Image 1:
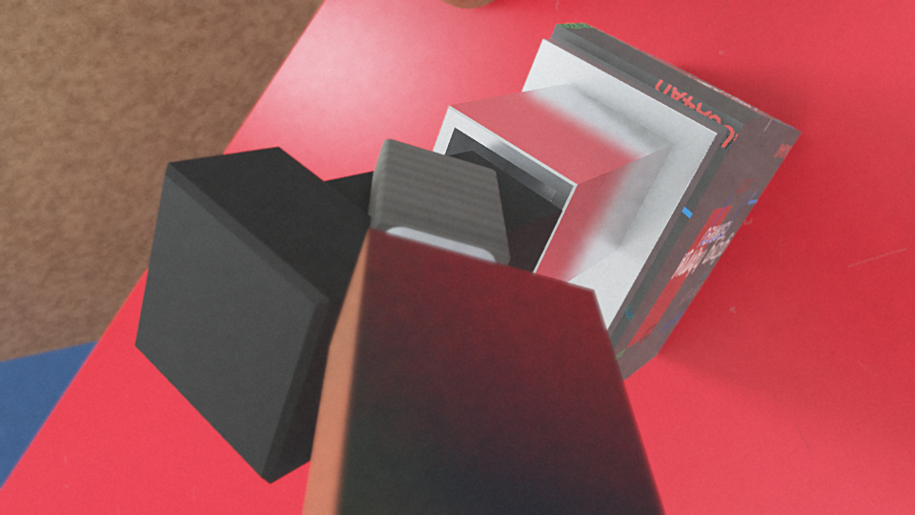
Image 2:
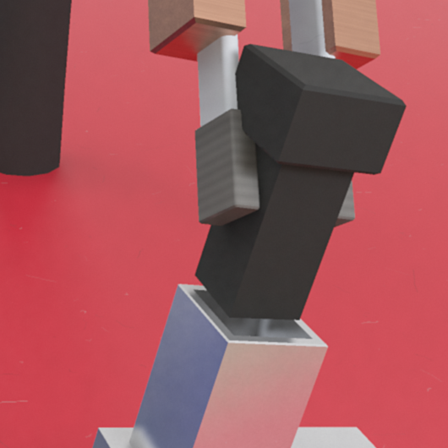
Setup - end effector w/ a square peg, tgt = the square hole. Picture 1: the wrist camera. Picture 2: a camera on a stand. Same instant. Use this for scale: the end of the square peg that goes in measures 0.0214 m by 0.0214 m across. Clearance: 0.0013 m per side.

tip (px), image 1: x=494, y=228
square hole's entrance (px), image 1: x=481, y=211
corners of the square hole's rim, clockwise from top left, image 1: x=454, y=127, x=556, y=190, x=507, y=295, x=416, y=230
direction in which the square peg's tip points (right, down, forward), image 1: [0.59, -0.22, 0.78]
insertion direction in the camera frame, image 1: [0.56, -0.26, 0.78]
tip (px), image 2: x=246, y=297
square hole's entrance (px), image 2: x=252, y=313
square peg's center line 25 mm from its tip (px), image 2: x=275, y=213
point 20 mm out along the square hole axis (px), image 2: x=275, y=245
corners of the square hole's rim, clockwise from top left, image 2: x=192, y=289, x=268, y=294, x=313, y=339, x=233, y=335
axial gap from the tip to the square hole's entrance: 2.2 mm
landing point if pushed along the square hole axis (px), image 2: x=243, y=304
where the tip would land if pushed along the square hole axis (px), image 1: x=501, y=225
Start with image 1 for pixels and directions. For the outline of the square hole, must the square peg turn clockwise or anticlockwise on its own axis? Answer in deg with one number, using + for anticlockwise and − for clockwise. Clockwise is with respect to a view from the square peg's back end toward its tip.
0
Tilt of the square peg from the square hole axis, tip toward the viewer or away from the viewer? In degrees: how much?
1° toward
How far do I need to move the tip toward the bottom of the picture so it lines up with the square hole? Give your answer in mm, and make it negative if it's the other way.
-3.9
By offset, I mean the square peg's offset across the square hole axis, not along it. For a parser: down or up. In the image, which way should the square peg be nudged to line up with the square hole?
up
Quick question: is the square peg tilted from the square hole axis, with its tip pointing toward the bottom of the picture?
yes
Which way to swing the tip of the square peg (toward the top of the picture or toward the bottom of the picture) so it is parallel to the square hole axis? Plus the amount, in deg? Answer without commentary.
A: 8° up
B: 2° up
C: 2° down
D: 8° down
B
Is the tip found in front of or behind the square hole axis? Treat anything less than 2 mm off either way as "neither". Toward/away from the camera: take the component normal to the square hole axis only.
in front
